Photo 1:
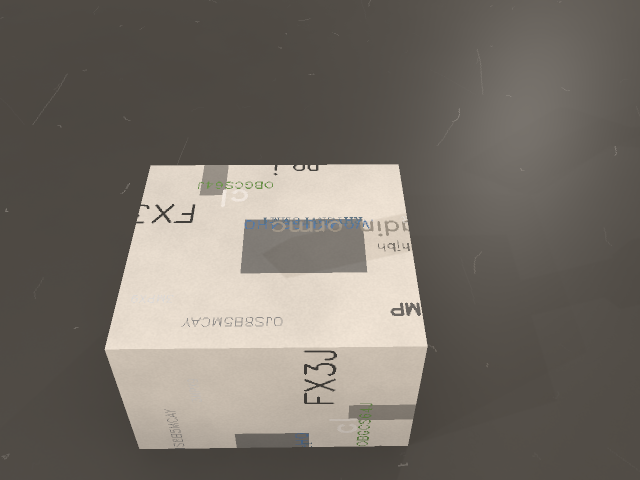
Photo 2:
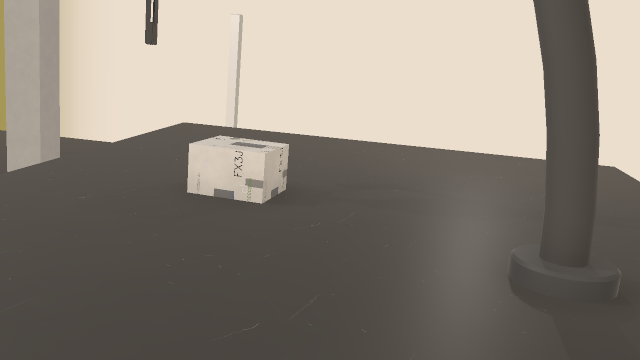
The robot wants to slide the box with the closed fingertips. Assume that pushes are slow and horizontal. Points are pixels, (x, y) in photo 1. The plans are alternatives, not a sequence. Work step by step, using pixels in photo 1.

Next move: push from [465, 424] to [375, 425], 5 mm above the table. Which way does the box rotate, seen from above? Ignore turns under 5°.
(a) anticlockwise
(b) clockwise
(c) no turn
Center of mass: [274, 300]
Looking along the push, its line passes 38 mm left of the center of mass.
Pushing on the left turns it clockwise.
Answer: b

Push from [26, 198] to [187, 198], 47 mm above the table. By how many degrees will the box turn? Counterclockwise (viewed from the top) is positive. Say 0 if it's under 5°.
Center of mass: [274, 300]
Looking along the push, its line passes 37 mm left of the center of mass.
Pushing on the left turns it clockwise.
Answer: -12

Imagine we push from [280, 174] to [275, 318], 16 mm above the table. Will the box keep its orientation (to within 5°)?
Center of mass: [274, 300]
The line of the push goes through the center of mass.
That leaves almost no lever to turn it.
Answer: Yes.
